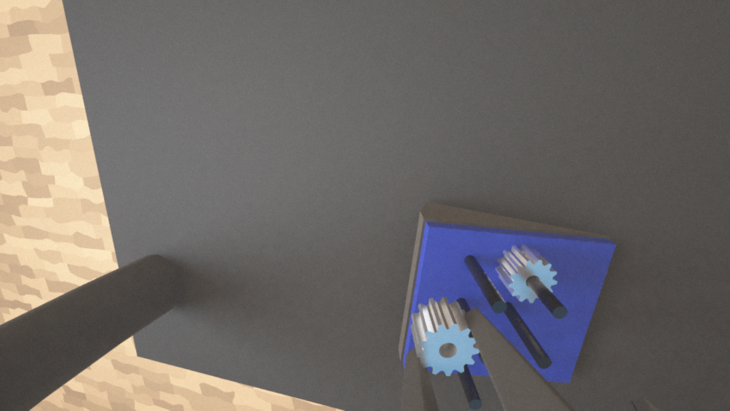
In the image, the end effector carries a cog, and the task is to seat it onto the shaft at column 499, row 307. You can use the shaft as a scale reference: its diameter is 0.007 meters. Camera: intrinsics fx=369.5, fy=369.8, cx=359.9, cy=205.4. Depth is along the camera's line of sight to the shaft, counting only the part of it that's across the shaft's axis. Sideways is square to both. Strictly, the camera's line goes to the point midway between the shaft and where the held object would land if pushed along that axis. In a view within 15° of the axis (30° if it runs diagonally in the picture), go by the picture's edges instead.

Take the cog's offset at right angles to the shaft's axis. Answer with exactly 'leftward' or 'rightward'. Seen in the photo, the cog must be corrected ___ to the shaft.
rightward
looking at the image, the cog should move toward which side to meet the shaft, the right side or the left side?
the right side
